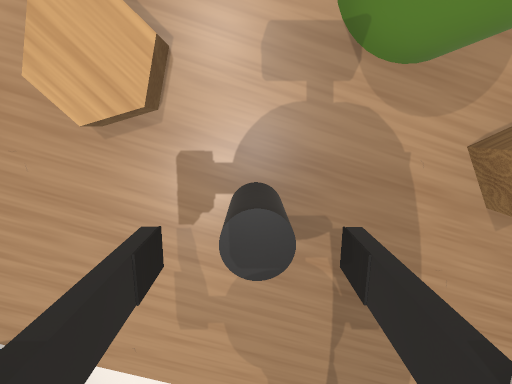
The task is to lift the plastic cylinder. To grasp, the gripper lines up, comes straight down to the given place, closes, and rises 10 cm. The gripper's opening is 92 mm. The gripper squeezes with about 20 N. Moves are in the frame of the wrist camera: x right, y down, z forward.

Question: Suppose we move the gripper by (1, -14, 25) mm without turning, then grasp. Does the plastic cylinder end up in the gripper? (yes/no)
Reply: yes

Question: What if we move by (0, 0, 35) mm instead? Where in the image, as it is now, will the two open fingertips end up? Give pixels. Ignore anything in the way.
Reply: (180, 236) and (324, 236)

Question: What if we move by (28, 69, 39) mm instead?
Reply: (225, 341) and (365, 340)
